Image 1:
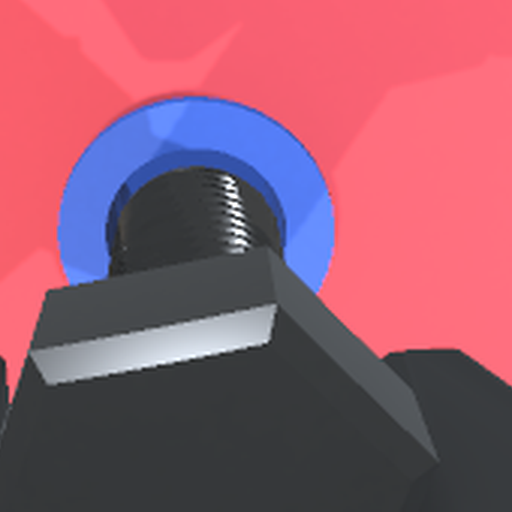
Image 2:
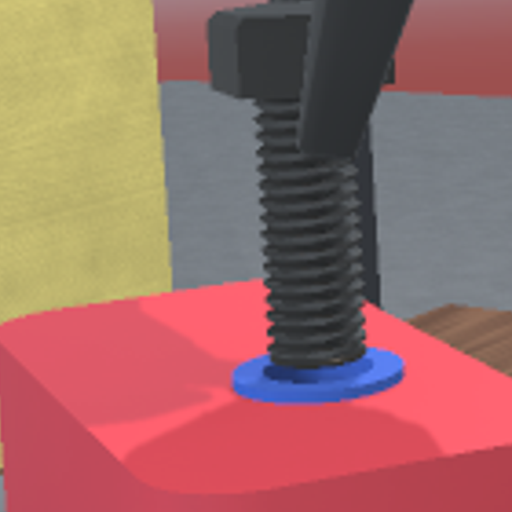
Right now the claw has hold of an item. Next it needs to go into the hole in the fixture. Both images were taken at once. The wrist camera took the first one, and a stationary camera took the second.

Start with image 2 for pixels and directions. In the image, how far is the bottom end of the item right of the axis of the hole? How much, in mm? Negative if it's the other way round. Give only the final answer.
0.1
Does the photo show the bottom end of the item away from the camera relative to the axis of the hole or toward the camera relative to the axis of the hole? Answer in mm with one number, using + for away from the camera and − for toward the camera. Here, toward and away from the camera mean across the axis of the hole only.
0.1
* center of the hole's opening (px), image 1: (196, 234)
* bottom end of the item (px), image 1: (196, 241)
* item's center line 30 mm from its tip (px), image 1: (198, 422)
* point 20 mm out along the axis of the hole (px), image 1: (196, 337)
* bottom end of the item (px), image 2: (318, 356)
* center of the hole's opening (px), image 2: (318, 367)
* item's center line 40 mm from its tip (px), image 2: (298, 15)
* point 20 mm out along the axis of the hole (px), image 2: (307, 198)
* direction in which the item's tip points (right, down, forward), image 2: [0.05, 0.99, 0.10]
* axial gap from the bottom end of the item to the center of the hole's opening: 1.4 mm
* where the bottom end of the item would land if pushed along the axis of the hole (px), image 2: (318, 367)
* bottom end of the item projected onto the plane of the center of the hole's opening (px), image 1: (196, 235)
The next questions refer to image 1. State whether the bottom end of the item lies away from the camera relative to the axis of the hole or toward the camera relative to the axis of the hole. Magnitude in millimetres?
away, 0.1 mm
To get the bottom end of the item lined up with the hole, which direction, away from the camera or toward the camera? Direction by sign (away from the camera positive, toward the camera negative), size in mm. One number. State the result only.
-0.1
